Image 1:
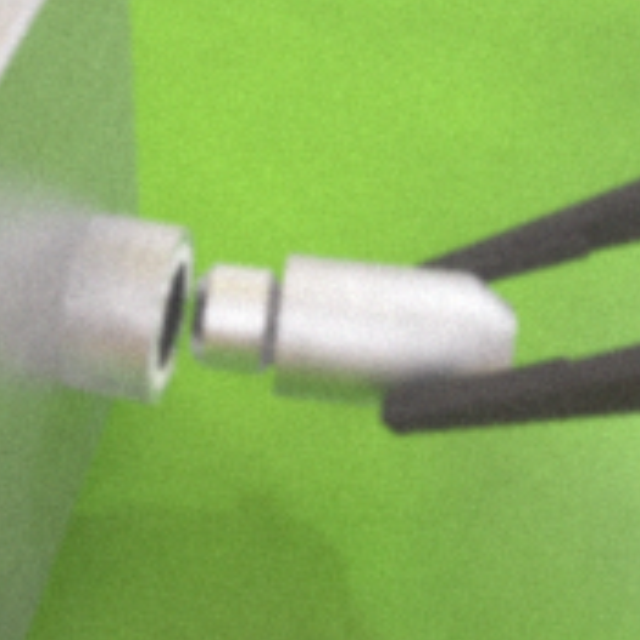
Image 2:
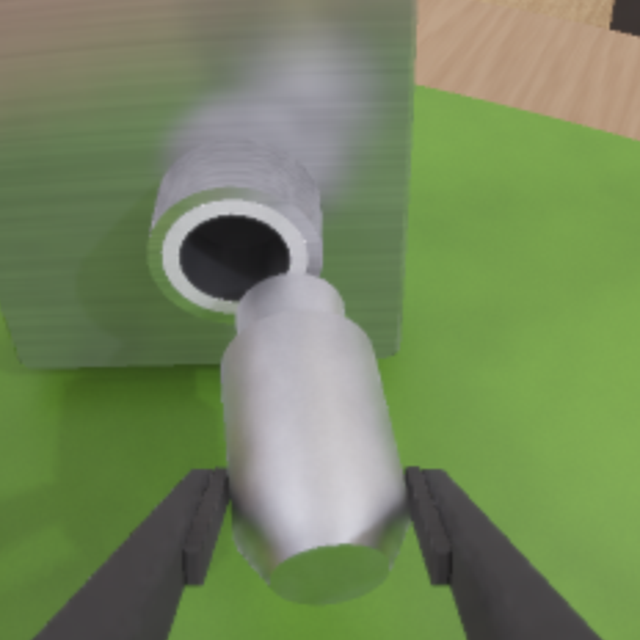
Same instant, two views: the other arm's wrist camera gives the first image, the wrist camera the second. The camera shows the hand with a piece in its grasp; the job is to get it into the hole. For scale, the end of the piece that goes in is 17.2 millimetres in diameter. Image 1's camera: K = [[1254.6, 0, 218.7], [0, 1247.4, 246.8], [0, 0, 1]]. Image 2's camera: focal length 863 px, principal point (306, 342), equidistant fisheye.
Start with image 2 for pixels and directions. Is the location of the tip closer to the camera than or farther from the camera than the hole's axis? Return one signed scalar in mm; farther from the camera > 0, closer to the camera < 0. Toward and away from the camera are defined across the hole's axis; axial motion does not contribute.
7.5
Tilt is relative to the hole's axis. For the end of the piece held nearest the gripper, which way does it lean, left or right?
right
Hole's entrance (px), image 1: (171, 316)
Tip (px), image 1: (195, 314)
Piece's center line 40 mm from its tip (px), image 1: (443, 343)
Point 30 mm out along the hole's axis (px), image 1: (365, 354)
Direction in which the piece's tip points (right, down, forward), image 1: [-0.99, -0.11, 0.08]
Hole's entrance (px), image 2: (234, 259)
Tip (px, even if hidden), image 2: (288, 304)
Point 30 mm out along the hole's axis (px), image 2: (224, 404)
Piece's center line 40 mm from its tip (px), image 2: (320, 511)
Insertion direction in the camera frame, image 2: [-0.02, -0.70, 0.71]
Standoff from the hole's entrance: 1.6 mm
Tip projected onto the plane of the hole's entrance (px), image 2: (288, 297)
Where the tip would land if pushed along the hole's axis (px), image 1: (185, 312)
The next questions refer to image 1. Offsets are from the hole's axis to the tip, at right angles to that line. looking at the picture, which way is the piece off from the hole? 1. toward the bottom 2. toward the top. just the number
2
